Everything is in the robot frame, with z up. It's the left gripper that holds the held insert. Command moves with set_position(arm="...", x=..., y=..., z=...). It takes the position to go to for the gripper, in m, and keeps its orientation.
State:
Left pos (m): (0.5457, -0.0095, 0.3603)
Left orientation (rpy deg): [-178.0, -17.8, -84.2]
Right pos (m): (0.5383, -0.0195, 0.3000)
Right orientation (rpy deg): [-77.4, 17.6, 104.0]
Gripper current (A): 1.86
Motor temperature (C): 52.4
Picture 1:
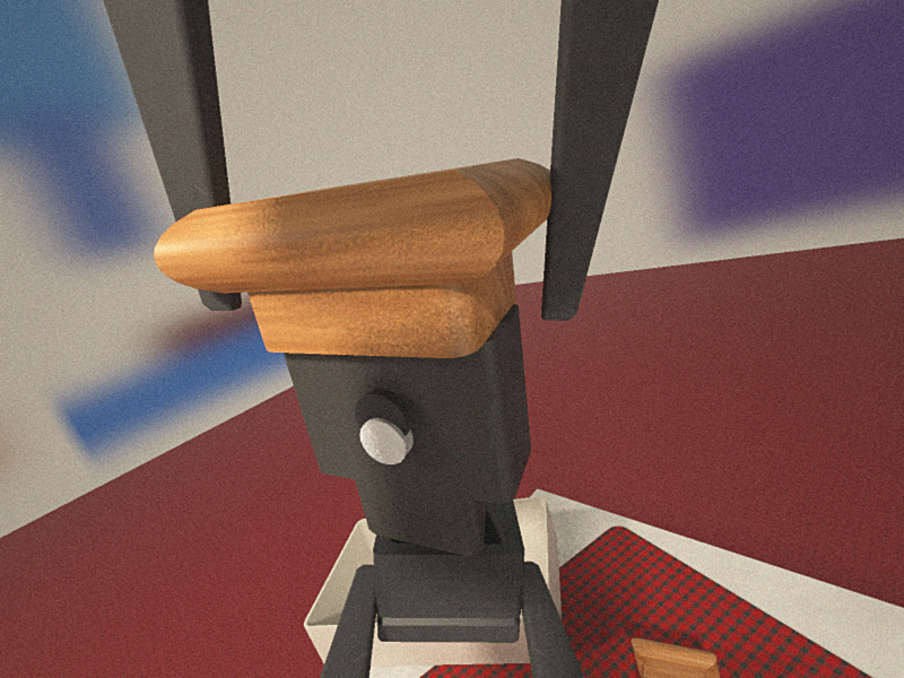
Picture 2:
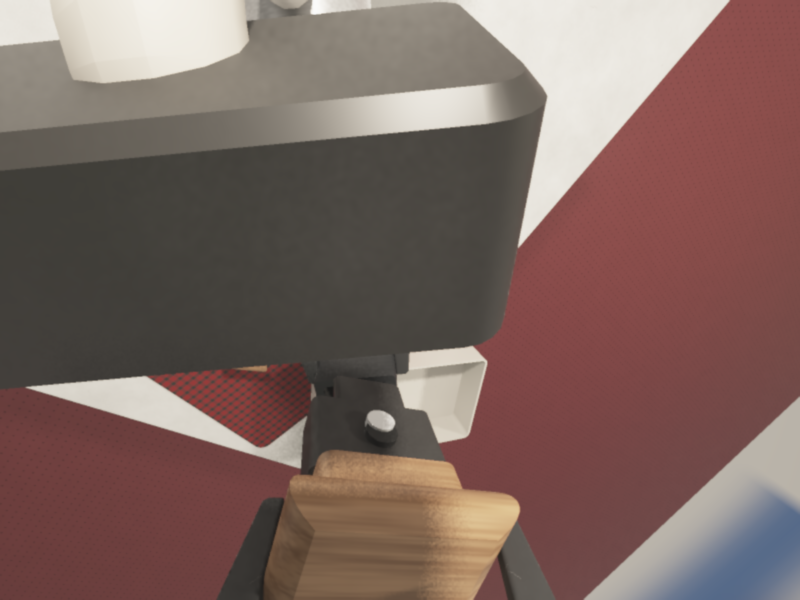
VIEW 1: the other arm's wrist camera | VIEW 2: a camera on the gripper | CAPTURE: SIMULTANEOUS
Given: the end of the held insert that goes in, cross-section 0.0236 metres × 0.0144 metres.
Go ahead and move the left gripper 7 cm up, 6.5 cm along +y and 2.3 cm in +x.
set_position(arm="left", x=0.5687, y=0.0555, z=0.4303)
